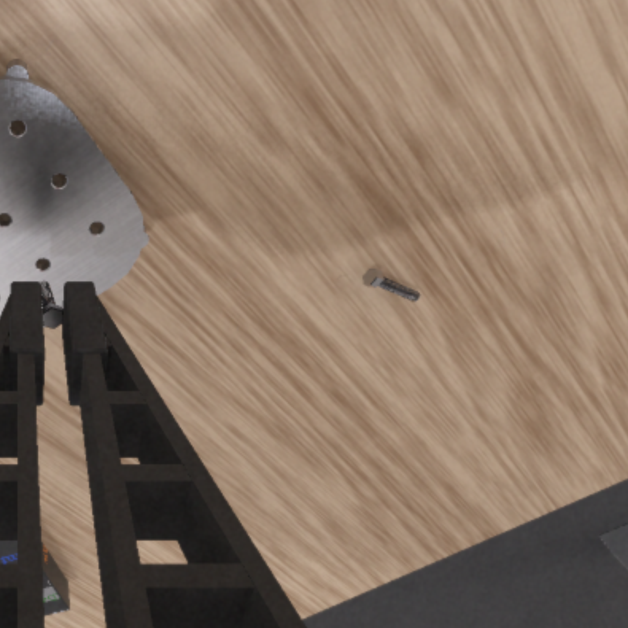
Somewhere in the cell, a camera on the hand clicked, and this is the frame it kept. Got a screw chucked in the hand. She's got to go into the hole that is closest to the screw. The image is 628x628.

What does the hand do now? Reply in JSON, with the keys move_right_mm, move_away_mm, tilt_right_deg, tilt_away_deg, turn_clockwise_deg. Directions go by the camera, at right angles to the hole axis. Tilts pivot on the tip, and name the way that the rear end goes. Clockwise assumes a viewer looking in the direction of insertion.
{"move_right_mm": 0.1, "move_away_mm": 2.8, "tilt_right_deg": -5, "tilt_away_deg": 8, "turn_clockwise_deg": 0}
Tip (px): (43, 286)
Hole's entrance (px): (42, 264)
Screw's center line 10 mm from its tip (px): (49, 305)
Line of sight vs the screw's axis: 25°
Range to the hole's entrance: 15.2 cm
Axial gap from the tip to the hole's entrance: 15 mm
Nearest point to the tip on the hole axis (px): (45, 296)
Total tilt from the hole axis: 9°
